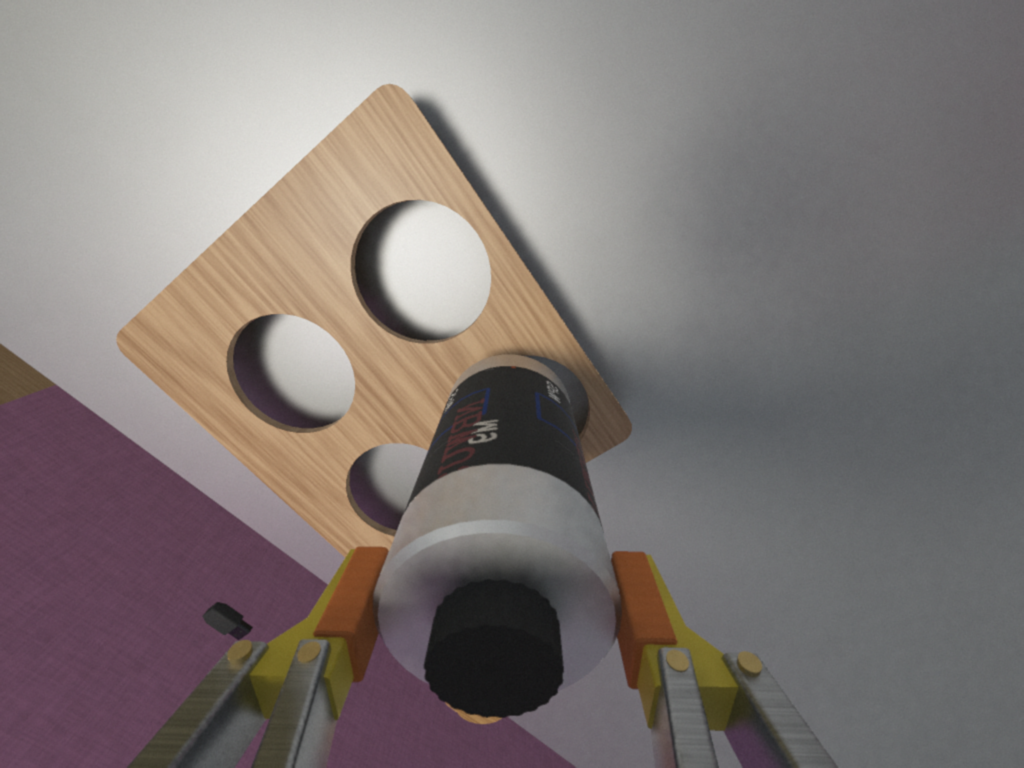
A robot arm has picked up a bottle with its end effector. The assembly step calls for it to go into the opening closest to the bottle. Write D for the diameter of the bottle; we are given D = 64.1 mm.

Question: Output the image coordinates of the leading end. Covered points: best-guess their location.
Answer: (509, 410)

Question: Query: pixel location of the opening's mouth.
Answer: (527, 414)

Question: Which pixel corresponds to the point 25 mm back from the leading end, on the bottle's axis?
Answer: (507, 434)

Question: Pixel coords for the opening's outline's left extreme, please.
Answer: (465, 413)

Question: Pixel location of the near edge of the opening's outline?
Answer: (528, 355)

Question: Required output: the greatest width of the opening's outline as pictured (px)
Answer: 124

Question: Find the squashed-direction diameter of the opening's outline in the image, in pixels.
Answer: 111

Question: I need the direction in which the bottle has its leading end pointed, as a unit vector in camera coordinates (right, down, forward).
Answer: [0.02, -0.38, 0.92]

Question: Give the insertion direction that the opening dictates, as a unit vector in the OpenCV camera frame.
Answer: [0.02, -0.37, 0.93]

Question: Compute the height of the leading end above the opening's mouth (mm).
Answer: 8

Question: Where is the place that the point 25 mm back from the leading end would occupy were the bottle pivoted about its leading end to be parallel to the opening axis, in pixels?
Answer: (507, 433)

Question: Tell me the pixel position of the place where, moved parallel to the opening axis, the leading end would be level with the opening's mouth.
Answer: (509, 404)

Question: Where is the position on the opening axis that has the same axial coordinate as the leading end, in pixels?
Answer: (527, 420)

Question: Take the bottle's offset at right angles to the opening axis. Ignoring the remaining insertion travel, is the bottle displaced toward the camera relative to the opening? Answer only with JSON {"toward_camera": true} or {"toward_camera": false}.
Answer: {"toward_camera": true}

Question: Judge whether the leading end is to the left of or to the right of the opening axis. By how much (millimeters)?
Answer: 10 mm left

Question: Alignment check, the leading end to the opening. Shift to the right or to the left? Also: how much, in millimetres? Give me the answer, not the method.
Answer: 10 mm right

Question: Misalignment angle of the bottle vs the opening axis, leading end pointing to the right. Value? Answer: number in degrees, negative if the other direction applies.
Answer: 0.0
